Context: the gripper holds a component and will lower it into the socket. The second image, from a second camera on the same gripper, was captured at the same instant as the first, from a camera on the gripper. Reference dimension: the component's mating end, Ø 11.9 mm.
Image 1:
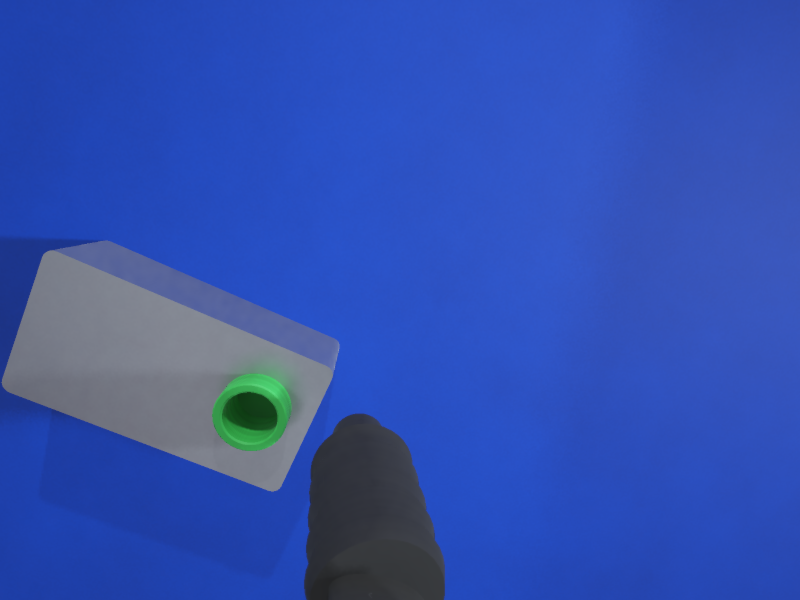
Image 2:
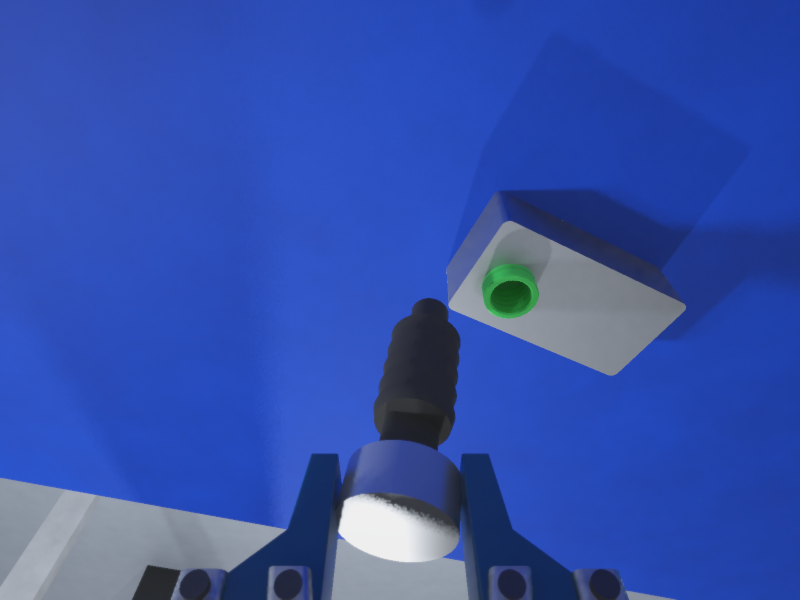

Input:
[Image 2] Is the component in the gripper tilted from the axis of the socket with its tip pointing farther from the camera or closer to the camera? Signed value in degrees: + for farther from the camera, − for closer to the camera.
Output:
1
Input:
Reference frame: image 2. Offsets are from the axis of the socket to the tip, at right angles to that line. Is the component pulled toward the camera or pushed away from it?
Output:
pulled
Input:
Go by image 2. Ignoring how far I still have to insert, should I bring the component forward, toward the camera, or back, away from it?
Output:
I should bring it back.
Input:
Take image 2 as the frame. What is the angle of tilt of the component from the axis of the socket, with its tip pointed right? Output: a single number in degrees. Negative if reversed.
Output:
6
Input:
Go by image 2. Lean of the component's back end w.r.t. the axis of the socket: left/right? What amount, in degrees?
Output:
left, 6 degrees
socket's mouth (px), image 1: (249, 418)
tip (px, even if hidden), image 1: (358, 436)
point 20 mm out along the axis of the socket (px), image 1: (224, 463)
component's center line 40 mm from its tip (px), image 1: (374, 567)
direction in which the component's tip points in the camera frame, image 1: [-0.15, -0.22, 0.96]
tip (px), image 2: (430, 312)
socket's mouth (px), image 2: (511, 297)
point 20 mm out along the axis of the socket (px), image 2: (520, 336)
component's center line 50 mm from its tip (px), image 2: (409, 439)
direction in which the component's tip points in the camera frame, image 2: [0.15, -0.58, 0.80]
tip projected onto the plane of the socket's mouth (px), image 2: (430, 295)
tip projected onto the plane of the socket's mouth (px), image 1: (359, 417)
